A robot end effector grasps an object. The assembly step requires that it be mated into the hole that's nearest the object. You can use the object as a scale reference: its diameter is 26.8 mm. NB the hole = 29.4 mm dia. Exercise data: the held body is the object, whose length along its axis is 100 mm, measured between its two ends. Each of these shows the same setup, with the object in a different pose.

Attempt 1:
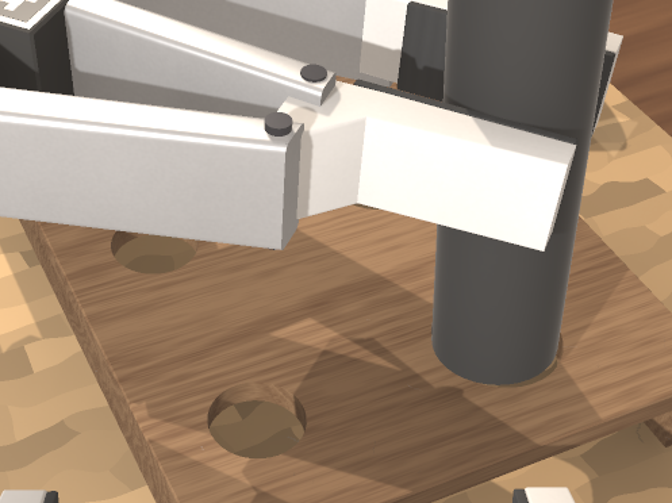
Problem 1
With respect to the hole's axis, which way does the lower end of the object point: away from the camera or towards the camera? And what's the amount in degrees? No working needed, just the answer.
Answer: Towards, 1.3°
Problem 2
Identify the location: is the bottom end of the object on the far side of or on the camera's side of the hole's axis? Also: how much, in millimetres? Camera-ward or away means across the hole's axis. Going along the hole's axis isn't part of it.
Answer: Camera's side, 6 mm

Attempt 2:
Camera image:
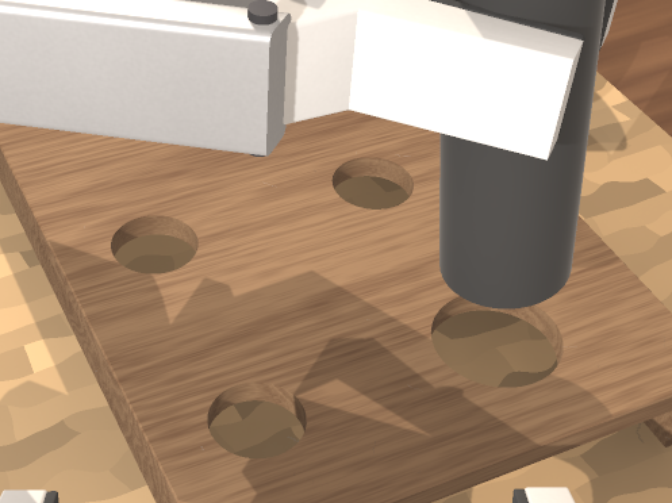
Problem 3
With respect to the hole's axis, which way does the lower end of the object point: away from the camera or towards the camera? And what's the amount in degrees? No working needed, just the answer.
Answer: Away, 2.4°
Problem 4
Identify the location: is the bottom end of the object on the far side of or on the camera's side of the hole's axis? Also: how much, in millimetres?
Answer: Camera's side, 2 mm
